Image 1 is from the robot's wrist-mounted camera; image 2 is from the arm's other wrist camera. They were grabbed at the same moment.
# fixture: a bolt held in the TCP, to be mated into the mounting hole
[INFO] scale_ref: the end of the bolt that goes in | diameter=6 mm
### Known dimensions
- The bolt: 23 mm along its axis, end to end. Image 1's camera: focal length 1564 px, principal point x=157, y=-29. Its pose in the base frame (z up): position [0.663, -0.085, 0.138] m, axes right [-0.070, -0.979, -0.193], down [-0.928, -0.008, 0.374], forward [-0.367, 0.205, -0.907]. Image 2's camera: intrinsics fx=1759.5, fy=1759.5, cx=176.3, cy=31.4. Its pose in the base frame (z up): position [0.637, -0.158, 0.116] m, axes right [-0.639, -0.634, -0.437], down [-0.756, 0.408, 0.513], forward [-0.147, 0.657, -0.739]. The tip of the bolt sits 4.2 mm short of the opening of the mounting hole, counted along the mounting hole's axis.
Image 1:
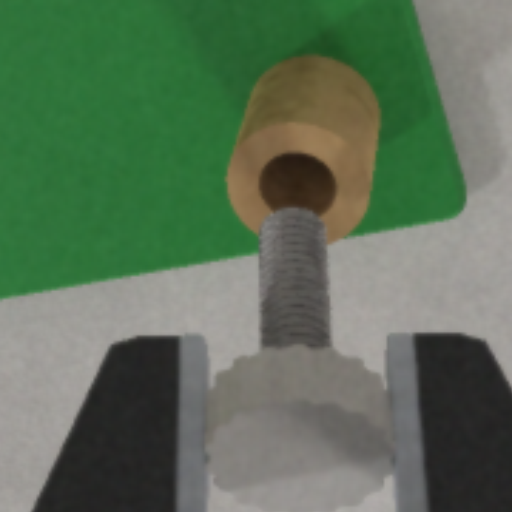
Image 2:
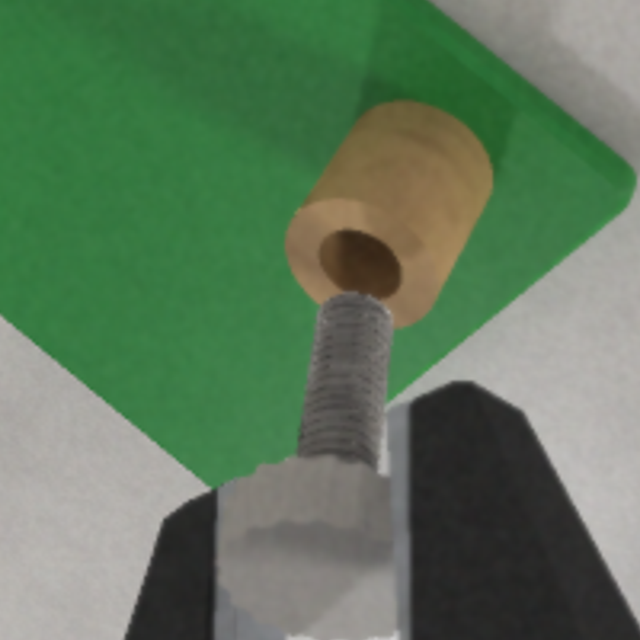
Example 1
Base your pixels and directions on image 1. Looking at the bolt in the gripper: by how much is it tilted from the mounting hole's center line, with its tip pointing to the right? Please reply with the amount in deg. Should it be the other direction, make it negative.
-10

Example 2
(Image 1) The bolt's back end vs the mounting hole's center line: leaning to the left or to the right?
Right

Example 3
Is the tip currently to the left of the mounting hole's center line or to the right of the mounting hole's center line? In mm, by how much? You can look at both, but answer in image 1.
0 mm

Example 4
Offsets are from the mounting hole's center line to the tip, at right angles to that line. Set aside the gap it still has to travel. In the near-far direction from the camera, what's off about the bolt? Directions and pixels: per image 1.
It's too far from the camera.

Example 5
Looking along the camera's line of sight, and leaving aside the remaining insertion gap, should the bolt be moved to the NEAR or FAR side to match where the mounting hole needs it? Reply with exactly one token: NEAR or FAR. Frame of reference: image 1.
NEAR

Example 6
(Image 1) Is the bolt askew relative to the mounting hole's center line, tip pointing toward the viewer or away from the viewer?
Toward

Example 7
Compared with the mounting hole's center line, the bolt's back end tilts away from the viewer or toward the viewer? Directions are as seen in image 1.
Away

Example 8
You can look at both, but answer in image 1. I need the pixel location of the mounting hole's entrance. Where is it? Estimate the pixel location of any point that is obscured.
x=297, y=186

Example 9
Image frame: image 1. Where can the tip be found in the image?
x=292, y=229

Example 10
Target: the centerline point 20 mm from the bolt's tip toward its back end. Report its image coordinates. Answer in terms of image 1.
x=298, y=421

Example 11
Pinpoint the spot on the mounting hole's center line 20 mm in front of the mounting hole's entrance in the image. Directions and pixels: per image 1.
x=268, y=316

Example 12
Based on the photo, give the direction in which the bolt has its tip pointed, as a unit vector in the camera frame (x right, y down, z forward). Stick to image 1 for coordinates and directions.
[0.05, -0.60, 0.80]

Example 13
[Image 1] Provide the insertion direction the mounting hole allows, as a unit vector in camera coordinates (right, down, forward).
[0.19, -0.37, 0.91]

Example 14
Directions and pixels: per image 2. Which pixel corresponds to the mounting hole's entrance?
x=360, y=265

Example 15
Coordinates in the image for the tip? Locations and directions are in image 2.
x=355, y=316

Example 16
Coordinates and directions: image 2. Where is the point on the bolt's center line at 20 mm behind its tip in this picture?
x=327, y=540

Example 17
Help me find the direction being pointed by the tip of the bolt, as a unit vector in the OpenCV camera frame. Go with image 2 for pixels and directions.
[0.17, -0.64, 0.75]

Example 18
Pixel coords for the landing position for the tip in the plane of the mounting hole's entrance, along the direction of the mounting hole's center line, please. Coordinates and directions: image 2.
x=374, y=283

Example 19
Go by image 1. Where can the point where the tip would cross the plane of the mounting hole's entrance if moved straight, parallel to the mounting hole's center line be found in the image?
x=298, y=205
